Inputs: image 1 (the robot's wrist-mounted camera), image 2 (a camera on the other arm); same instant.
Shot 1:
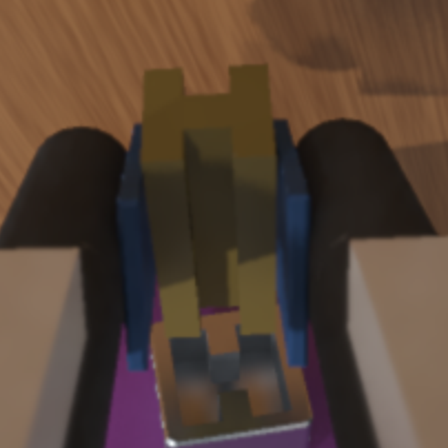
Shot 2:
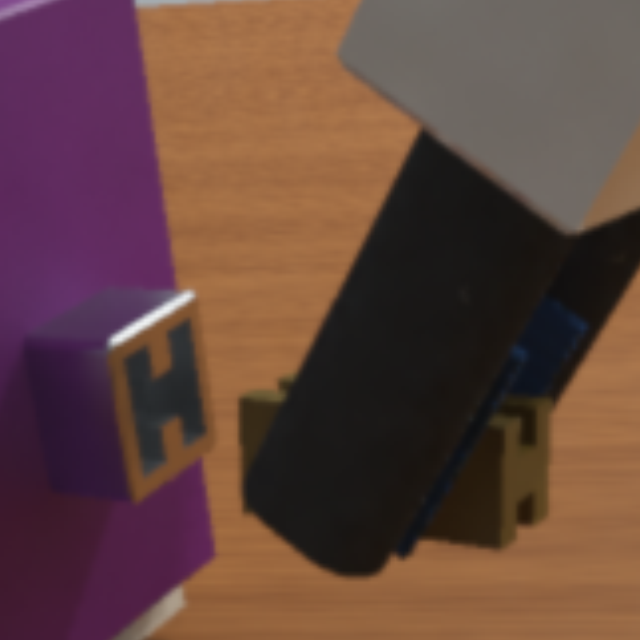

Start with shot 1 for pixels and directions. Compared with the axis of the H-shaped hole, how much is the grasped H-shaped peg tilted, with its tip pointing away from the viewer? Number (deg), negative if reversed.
-1

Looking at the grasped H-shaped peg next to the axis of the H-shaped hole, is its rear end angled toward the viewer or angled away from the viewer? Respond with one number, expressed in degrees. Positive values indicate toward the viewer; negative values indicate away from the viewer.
-1

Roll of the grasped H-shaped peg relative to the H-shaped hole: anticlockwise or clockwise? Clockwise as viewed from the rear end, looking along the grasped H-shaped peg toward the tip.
Clockwise

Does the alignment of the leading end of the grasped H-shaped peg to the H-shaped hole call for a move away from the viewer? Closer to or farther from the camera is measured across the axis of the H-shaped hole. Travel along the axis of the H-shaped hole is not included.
No

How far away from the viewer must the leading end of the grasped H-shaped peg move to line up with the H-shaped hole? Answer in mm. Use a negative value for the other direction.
-4.5

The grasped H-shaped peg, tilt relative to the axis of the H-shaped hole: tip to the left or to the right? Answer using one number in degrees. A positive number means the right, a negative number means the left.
1
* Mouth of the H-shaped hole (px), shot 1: (228, 371)
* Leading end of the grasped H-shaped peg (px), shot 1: (219, 291)
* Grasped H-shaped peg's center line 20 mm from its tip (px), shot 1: (212, 192)
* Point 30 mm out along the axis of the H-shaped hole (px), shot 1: (227, 244)
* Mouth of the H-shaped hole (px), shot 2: (166, 397)
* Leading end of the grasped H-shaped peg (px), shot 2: (268, 442)
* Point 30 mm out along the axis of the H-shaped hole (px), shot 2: (384, 418)
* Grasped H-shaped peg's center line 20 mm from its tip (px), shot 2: (418, 460)
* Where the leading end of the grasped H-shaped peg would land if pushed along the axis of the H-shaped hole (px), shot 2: (173, 432)
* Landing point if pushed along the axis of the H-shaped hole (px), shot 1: (220, 344)
